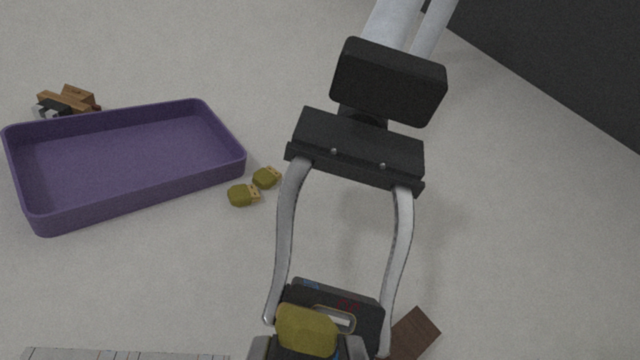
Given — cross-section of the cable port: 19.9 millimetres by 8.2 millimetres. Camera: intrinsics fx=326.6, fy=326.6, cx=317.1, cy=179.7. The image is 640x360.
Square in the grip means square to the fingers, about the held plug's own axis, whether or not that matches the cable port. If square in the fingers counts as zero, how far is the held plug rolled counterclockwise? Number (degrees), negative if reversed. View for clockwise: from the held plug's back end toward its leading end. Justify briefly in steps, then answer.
Across its leading end, its midline runs from (295, 324) to (301, 306)
Square in the fingers, that would run from (298, 325) to (298, 306)
So it's rolled about 18° clockwise
Final answer: -18

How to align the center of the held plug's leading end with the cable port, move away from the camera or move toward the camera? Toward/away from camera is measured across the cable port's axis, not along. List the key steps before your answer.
Leading end at (298, 315), cable port at (332, 319)
Gap along the axis ≈ 5.3 mm
Pushed straight in, it lands at (298, 311)
Its miss has a component of 14.4 px toward the camera
Scale that way ≈ 2.39 px/mm
Offset = 14.4 / 2.39 = 6.0 mm
Final answer: Away

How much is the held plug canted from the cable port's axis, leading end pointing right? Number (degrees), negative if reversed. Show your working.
Leading end at (298, 315)
20 mm back along its center line: (309, 335)
If it were straight, that would be at (298, 332)
The difference has a component of 10.2 px right
At about 2.83 px/mm, that's 10.2 / 2.83 = 3.6 mm
Its back end leans asin(3.6 / 20) = 10° that way, so its leading end points left
Final answer: -10

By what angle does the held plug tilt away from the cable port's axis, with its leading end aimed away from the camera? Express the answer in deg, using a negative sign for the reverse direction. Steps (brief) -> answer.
If it were straight, the held plug would be seen about 17° from end-on
It's seen about 23° from end-on
Its back end leans 23 - 17 = 6° away from the camera, so its leading end points toward the camera
Final answer: -6

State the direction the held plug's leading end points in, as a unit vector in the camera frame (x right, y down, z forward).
[-0.25, 0.05, 0.97]
